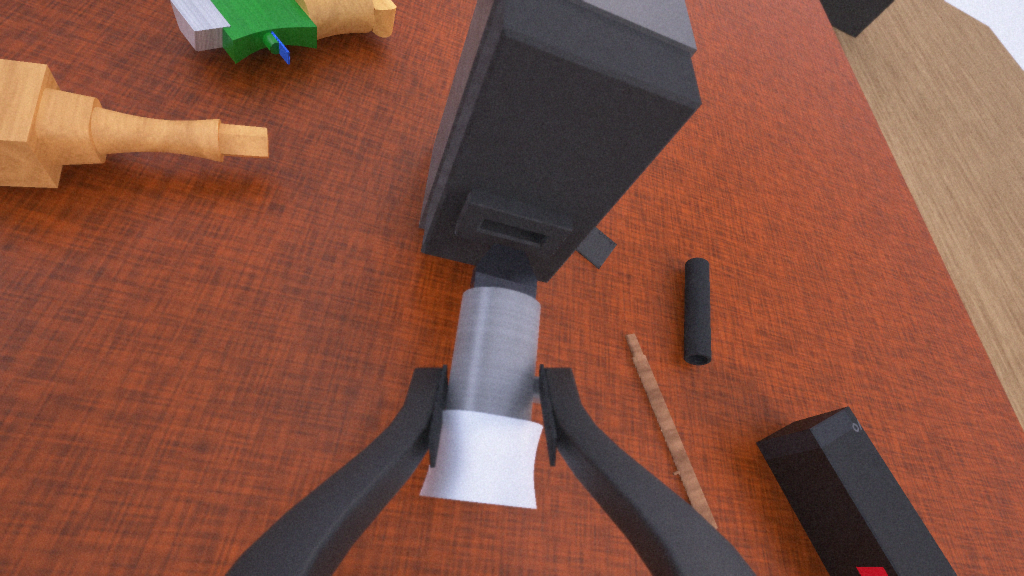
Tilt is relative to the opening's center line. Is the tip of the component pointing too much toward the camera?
Yes
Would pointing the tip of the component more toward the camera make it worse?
Yes
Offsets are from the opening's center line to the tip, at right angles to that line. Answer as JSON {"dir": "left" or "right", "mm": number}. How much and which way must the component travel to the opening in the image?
{"dir": "right", "mm": 1}
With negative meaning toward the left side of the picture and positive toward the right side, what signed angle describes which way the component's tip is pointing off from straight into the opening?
+3°
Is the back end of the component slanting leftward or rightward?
It slants leftward.
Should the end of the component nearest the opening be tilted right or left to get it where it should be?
left
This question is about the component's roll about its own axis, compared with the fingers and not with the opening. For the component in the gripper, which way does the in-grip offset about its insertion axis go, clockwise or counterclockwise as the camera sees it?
clockwise
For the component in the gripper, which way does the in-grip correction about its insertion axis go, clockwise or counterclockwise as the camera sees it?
counterclockwise
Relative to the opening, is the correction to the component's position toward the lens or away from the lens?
Toward the lens
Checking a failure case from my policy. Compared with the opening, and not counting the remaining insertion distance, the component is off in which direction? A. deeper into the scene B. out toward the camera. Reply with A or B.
A
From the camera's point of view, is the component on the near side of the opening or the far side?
The far side.
